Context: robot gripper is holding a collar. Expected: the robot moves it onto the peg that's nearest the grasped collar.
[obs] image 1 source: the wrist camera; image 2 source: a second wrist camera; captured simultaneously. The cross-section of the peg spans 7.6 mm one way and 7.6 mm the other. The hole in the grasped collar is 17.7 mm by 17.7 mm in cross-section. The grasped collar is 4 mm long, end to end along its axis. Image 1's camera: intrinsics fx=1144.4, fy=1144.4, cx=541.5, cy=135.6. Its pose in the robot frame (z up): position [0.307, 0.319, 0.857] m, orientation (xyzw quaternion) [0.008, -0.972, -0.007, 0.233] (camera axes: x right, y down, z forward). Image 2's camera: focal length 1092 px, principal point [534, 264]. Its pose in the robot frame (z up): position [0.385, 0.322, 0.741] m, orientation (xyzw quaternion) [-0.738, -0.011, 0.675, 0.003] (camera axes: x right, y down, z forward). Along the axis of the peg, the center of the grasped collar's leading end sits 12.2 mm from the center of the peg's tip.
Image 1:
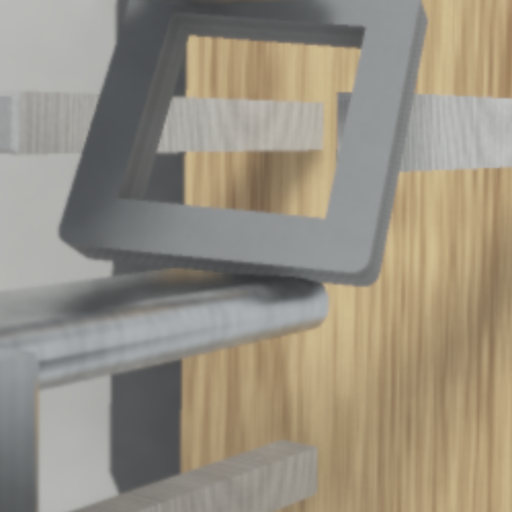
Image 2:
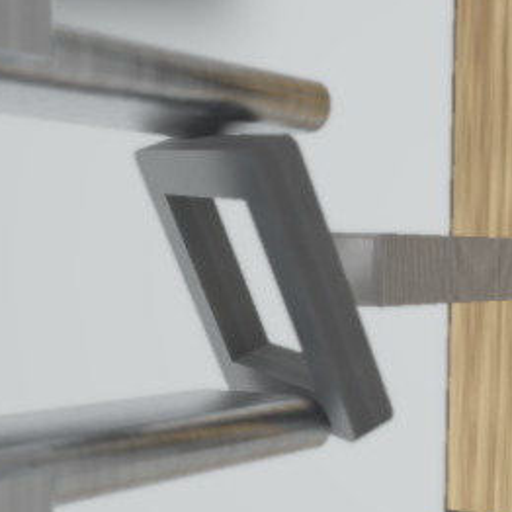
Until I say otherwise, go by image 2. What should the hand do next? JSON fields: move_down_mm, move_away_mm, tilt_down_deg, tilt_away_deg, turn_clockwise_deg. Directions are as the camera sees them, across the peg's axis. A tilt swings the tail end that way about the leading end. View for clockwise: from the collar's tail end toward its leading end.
{"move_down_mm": 0.0, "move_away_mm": 1.8, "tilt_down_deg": -24, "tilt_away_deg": -24, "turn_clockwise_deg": 1}
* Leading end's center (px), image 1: [260, 131]
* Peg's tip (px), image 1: [362, 131]
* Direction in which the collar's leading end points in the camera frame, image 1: [0.08, 0.41, 0.91]
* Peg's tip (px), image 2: [347, 269]
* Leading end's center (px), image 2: [279, 269]
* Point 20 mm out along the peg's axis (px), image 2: [201, 269]
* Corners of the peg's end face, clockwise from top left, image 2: [324, 238], [372, 239], [371, 300], [323, 298]
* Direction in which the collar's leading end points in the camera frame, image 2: [0.73, -0.41, 0.55]
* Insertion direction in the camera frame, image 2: [0.48, 0.00, 0.88]
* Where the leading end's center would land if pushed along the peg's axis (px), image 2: [361, 269]
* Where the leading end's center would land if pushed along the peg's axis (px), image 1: [348, 131]
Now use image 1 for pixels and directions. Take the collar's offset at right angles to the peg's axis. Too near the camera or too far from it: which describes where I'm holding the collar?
Too far from it.
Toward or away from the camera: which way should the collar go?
Toward the camera
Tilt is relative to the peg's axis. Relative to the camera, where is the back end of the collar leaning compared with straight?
Toward the camera
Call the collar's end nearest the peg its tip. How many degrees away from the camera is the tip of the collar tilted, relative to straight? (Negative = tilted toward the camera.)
24.1°
